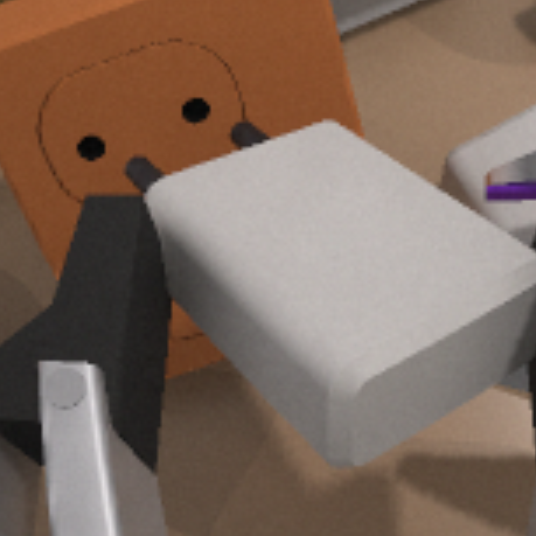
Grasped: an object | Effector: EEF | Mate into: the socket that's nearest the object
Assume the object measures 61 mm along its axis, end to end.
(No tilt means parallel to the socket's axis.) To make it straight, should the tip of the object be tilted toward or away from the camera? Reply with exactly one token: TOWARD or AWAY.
AWAY

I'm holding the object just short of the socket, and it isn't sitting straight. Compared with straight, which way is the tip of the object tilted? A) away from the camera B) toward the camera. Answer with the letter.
B

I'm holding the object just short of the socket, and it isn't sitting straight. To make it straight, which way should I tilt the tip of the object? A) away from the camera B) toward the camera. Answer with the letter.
A

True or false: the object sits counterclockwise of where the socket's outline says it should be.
False.

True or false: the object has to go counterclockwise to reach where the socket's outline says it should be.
True.

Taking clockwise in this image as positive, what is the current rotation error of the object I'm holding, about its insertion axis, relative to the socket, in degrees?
+14°

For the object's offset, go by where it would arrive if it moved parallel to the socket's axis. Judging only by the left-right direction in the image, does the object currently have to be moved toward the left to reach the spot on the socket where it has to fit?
Yes

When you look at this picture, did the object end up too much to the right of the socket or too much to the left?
right

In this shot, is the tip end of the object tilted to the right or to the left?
It's tilted to the left.
